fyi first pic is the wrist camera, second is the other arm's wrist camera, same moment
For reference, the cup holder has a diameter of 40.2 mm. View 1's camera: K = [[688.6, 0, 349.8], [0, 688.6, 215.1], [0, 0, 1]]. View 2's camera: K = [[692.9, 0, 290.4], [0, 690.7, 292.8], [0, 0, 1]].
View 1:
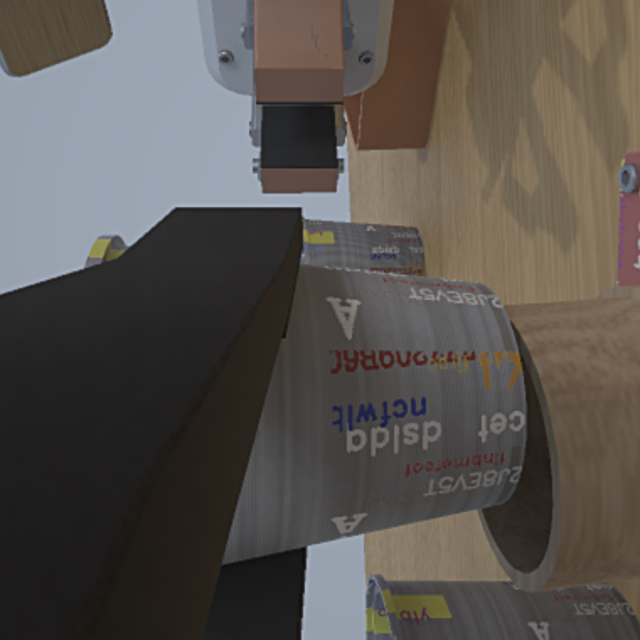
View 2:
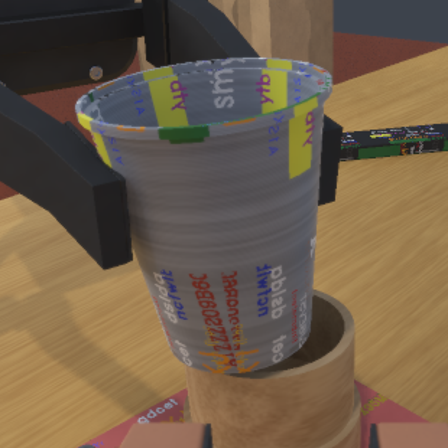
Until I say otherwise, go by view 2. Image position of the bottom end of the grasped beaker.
(239, 329)
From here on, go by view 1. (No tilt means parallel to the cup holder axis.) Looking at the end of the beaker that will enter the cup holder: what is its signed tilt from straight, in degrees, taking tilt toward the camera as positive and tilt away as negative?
-2.2°
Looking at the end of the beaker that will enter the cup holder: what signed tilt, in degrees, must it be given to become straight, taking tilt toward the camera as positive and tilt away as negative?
2.2°
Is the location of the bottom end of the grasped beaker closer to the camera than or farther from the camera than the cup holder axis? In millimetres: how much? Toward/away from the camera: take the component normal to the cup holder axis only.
3.9 mm closer
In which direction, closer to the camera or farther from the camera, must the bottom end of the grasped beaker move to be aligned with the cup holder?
farther
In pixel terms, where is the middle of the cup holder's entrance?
(500, 440)
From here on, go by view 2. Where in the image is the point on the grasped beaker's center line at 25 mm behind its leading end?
(226, 240)
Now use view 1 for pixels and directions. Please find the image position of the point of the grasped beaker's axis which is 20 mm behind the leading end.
(363, 395)
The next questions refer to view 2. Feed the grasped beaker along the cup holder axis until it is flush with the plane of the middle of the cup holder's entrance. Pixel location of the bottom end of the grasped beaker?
(240, 340)
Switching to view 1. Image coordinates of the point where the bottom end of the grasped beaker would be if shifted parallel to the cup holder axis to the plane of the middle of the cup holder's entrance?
(500, 387)
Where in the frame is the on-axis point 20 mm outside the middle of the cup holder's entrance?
(384, 452)
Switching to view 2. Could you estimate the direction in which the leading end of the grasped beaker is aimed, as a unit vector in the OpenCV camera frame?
[0.08, 0.85, 0.51]
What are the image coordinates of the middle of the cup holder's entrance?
(267, 326)
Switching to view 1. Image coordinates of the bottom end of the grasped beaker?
(480, 389)
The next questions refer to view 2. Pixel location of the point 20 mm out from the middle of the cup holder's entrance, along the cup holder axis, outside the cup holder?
(263, 258)
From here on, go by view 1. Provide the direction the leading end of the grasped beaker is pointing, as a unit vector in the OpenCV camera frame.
[0.98, 0.00, 0.18]
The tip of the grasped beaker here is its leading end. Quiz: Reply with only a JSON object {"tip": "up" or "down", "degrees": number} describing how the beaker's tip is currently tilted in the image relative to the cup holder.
{"tip": "down", "degrees": 2.0}
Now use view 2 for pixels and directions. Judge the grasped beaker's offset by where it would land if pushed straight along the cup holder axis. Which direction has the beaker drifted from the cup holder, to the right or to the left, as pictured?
It has drifted to the left.
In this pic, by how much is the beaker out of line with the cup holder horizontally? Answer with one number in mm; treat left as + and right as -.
+7.2 mm
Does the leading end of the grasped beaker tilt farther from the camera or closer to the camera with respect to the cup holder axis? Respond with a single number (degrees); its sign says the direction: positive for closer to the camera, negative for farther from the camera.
-0.8
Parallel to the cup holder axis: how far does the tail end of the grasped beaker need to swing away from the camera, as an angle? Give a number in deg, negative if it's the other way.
0.8
